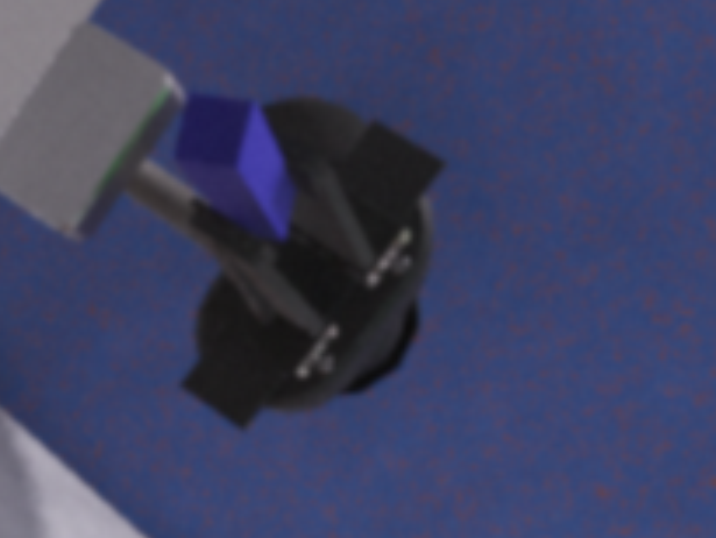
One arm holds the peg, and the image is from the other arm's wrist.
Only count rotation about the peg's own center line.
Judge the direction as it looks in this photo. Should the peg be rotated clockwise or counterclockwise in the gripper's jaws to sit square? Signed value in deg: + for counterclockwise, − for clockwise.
-22.7
